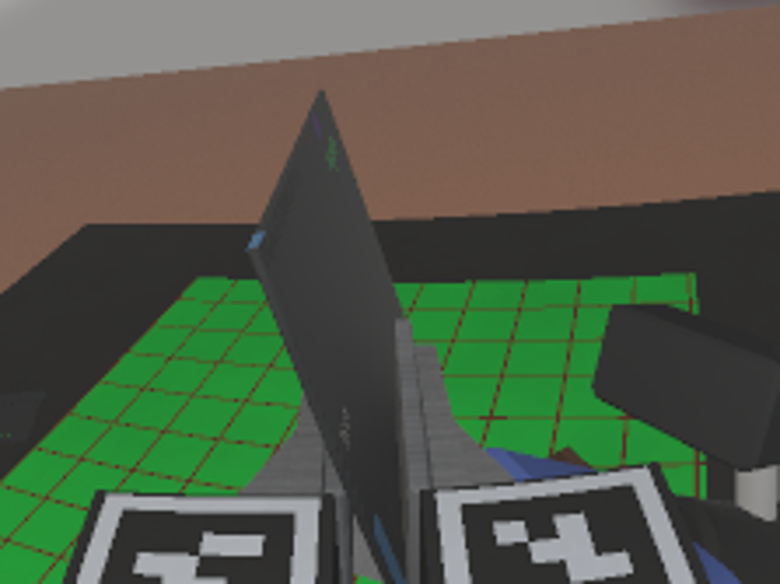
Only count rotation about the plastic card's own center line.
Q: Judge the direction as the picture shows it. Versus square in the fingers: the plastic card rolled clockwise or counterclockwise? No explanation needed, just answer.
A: Counterclockwise

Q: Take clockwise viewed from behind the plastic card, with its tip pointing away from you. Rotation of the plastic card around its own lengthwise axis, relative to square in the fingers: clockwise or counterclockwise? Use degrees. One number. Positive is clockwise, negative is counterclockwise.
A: -16

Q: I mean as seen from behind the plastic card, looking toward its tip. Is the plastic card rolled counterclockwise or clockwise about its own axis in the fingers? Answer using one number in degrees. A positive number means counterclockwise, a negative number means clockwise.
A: 16

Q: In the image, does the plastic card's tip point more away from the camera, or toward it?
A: Away

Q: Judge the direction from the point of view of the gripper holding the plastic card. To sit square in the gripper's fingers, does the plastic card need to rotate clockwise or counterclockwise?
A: Clockwise
